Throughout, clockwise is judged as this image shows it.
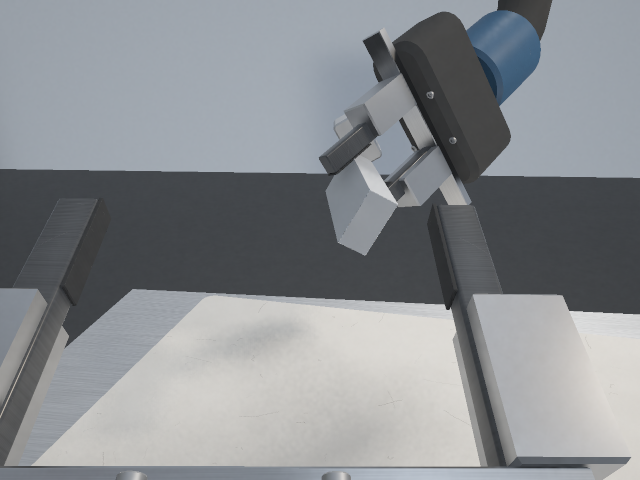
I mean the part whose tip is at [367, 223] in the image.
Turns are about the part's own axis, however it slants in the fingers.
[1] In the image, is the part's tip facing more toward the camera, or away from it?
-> toward
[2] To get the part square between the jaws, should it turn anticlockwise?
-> no
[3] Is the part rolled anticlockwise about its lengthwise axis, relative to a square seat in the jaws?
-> yes
